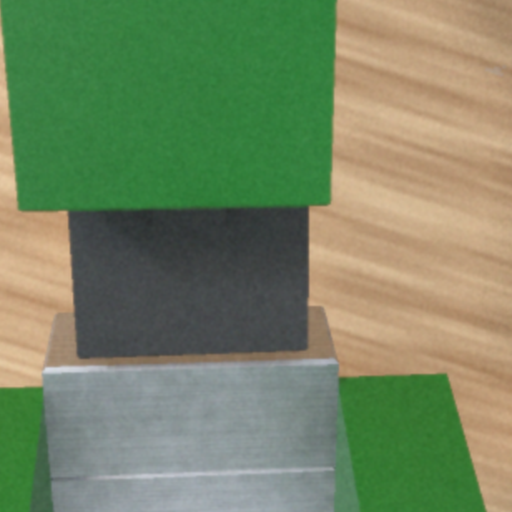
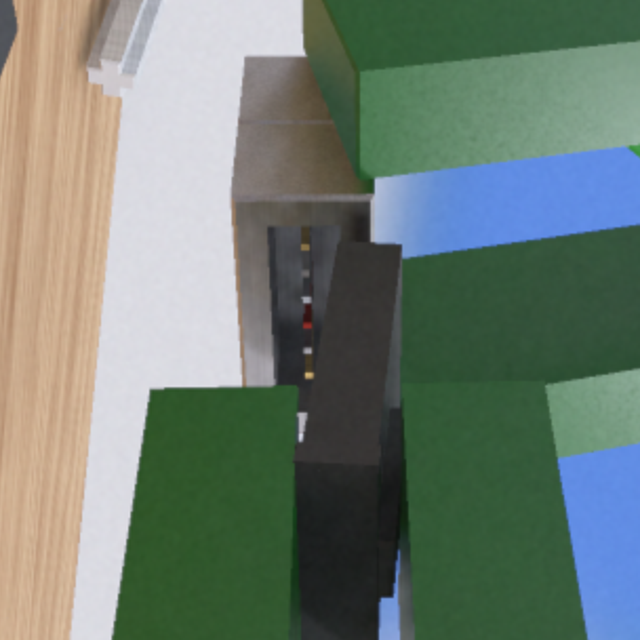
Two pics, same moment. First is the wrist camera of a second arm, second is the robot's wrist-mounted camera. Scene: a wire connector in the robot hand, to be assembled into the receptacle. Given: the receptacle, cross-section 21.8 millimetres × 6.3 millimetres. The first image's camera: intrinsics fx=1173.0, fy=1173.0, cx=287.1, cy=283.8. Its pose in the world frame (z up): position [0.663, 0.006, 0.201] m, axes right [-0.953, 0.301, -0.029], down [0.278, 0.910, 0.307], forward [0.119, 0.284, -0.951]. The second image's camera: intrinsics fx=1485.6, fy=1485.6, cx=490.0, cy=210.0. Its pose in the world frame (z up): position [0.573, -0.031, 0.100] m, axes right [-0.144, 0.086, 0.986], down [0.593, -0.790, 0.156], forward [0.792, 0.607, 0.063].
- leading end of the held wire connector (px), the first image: (193, 345)
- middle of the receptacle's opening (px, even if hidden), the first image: (191, 334)
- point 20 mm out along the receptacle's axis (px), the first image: (186, 139)
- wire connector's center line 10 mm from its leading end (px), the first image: (190, 242)
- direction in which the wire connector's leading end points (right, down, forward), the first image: [0.00, 0.95, 0.32]
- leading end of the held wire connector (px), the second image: (370, 334)
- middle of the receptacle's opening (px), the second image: (306, 323)
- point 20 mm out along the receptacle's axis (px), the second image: (302, 484)
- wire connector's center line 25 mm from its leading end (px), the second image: (340, 547)
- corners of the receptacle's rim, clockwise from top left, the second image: (266, 226), (340, 225), (342, 412), (275, 413)
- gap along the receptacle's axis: 1.9 mm
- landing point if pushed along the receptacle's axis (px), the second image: (370, 320)
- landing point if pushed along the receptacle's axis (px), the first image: (193, 362)
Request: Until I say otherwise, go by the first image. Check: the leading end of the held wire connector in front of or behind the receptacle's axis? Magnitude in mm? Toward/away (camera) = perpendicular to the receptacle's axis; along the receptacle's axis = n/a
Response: in front, 5.7 mm
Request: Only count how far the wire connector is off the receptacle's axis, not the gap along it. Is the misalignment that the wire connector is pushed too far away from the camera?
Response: No
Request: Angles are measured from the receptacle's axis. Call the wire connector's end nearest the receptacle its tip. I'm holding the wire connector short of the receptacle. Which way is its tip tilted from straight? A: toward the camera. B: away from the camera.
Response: A
